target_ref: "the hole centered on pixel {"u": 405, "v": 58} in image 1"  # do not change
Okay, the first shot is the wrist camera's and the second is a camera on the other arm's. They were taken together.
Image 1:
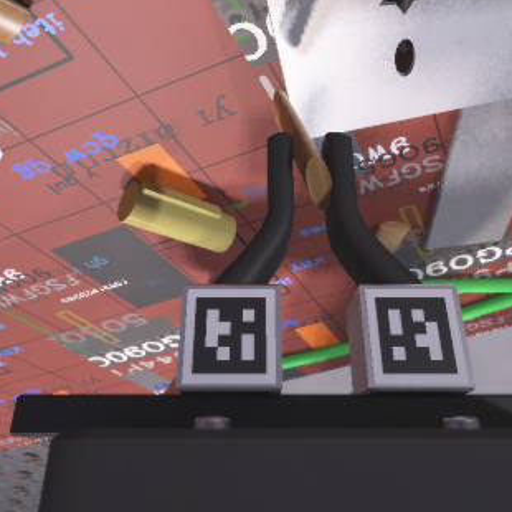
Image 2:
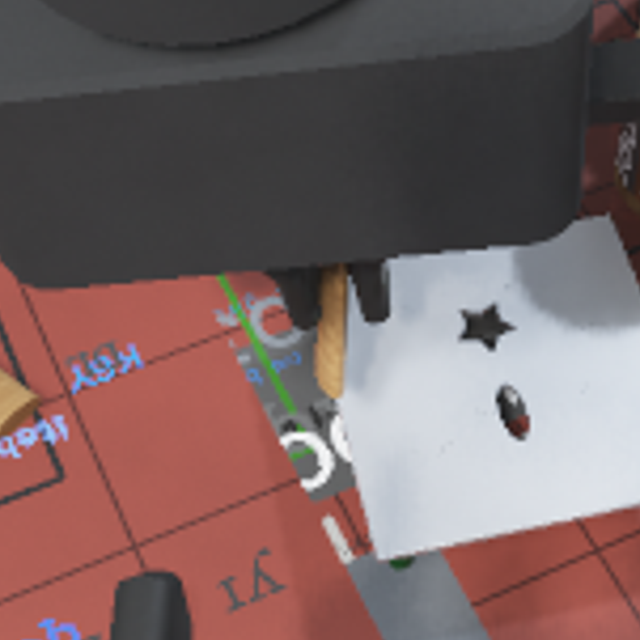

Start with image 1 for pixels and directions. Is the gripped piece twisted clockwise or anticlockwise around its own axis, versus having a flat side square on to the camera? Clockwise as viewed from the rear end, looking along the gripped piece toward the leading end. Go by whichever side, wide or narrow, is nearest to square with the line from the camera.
Clockwise

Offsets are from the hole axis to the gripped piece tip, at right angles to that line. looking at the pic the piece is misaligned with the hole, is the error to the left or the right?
to the left

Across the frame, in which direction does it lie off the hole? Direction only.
left

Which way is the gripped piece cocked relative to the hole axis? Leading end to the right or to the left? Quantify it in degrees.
Left, 11 degrees

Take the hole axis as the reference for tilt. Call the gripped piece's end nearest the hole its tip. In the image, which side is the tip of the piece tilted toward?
Left

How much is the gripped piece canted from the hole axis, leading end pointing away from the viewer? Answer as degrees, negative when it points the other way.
18

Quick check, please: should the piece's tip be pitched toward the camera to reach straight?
Yes

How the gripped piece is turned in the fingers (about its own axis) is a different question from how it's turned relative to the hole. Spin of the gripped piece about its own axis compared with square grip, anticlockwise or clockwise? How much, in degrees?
Anticlockwise, 14 degrees
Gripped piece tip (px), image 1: [283, 113]
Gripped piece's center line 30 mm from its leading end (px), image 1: [316, 176]
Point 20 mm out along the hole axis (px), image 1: [427, 111]
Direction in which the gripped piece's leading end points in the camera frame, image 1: [-0.17, -0.43, 0.89]
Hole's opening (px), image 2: [513, 412]
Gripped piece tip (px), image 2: [330, 378]
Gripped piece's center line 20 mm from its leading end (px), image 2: [334, 283]
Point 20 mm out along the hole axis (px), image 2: [519, 350]
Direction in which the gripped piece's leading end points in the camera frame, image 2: [-0.06, 0.75, 0.65]
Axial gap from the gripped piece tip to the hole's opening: 15.8 mm
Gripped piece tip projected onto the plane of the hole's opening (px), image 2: [335, 425]
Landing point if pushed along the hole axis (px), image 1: [276, 70]
